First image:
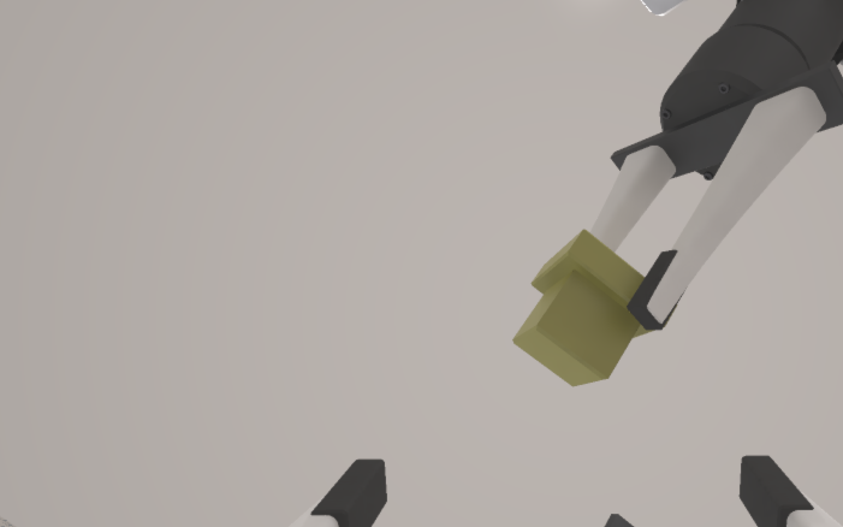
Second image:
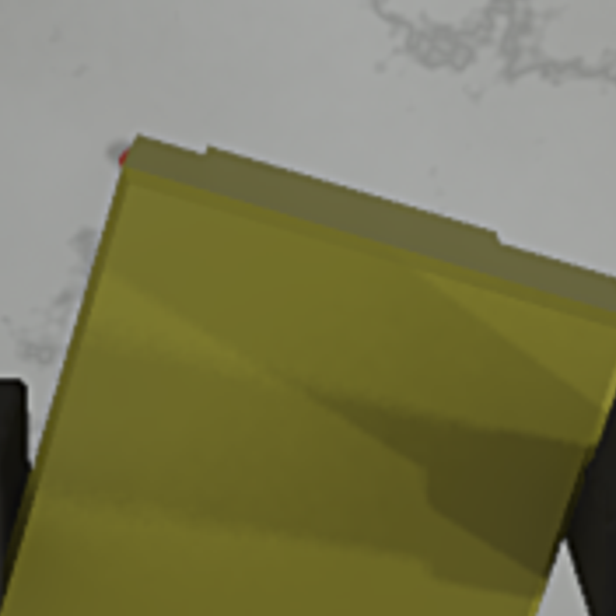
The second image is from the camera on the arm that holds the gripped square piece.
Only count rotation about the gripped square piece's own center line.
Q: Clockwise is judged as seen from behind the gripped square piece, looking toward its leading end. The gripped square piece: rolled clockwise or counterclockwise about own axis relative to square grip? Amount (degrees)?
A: clockwise, 17 deg
